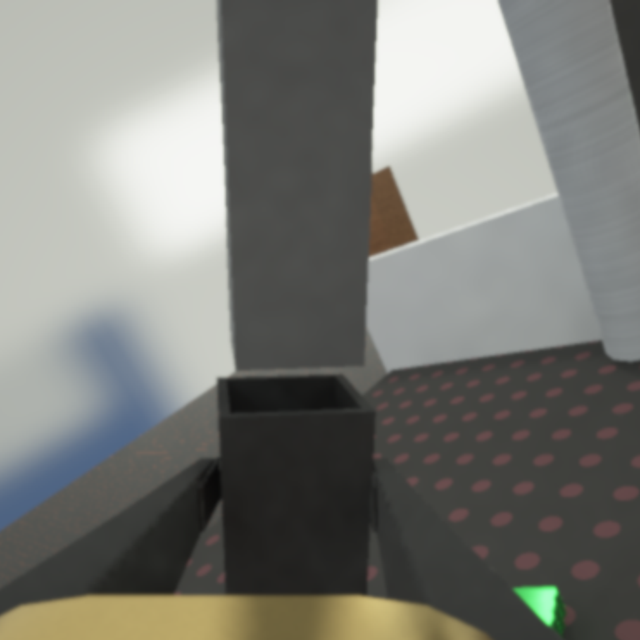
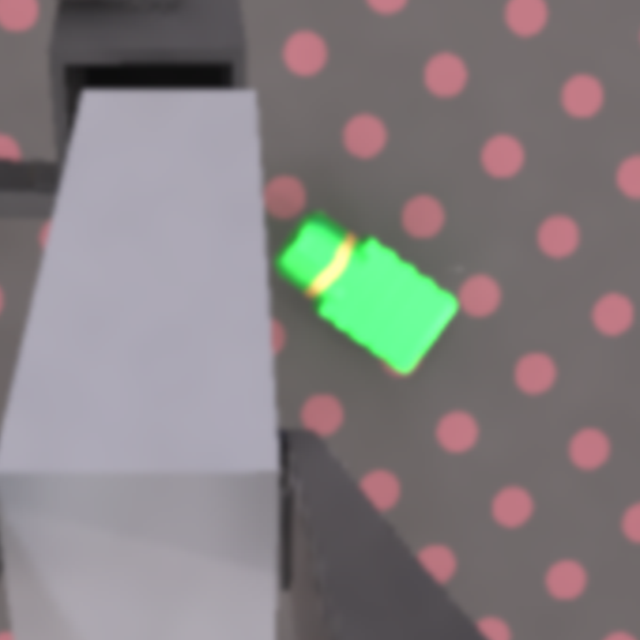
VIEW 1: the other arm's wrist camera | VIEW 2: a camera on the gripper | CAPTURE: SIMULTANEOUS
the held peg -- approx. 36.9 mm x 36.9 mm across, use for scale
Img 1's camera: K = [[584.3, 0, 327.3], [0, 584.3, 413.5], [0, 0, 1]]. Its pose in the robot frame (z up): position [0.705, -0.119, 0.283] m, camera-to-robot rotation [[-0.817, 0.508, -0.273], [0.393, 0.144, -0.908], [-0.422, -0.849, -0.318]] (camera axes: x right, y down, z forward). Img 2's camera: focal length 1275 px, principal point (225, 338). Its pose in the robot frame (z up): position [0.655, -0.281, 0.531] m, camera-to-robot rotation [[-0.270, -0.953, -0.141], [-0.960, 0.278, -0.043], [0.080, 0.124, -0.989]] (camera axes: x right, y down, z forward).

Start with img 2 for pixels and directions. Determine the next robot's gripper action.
Swing the held peg's tail end 2 degrees right, pivoting on its tip. Move the held peg 4.7 mm left and 1.5 mm closer to the camera. Then slide it straight in.

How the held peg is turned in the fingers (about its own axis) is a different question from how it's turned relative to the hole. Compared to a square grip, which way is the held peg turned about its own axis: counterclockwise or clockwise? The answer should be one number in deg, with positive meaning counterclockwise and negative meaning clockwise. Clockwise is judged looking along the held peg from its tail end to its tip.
0
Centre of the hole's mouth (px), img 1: (289, 392)
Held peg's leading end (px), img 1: (292, 352)
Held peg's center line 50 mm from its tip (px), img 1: (291, 180)
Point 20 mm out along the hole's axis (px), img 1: (289, 328)
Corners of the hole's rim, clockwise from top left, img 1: (226, 379), (335, 376), (362, 408), (230, 413)
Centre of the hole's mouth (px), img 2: (150, 140)
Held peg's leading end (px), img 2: (171, 169)
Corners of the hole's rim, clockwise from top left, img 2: (63, 63), (232, 61), (232, 211), (74, 214)
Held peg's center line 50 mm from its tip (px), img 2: (163, 282)
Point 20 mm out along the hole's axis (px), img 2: (149, 179)
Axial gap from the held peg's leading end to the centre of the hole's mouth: 11.6 mm
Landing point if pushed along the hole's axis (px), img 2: (171, 147)
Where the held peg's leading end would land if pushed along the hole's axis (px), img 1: (292, 388)

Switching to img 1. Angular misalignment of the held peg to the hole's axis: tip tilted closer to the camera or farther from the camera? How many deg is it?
Farther, 2 degrees

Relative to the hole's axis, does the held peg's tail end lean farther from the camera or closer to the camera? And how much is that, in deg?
Closer, 2 degrees
